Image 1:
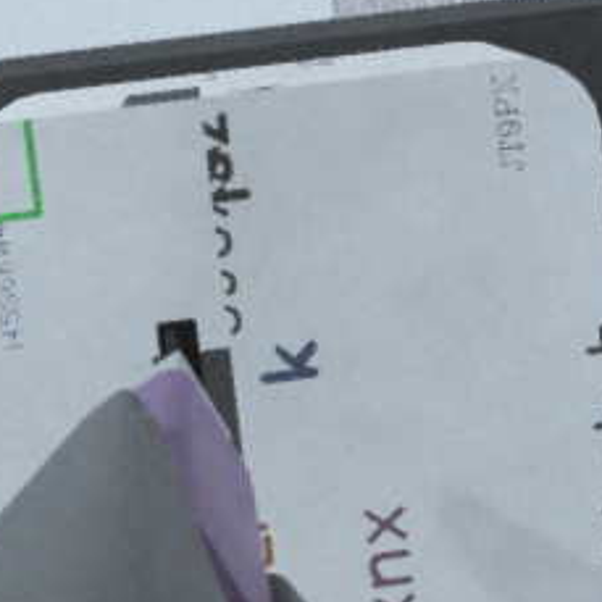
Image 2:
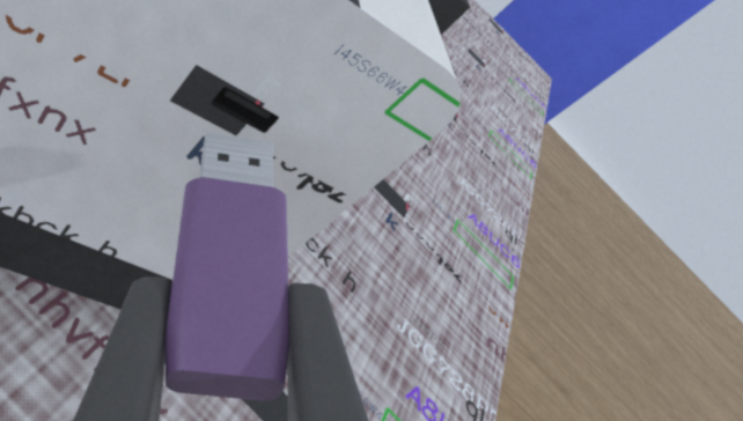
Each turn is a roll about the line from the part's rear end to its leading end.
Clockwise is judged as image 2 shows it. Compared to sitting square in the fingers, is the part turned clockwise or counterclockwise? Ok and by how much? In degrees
8° clockwise
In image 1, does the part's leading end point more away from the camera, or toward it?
away
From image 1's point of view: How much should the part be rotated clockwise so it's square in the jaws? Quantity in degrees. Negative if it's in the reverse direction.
-8
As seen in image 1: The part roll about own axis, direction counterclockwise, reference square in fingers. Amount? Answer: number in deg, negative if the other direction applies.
-8
